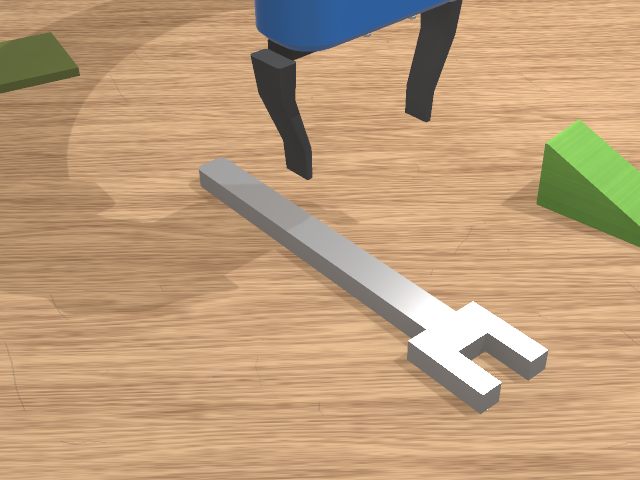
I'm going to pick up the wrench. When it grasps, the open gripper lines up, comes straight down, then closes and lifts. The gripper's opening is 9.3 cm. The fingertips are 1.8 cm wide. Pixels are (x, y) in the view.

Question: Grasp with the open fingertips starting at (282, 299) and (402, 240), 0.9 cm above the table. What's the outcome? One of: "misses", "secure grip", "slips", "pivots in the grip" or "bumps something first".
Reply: secure grip
